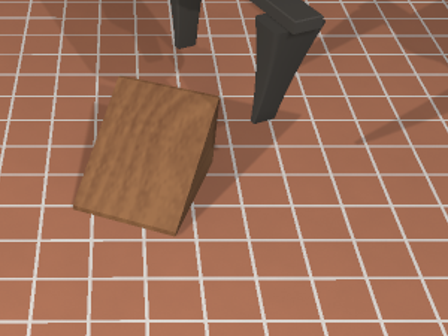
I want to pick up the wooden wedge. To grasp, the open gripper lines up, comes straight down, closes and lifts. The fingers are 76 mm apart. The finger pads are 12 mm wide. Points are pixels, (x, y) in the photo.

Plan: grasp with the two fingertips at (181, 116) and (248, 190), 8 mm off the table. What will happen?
It slips out as the fingers close.
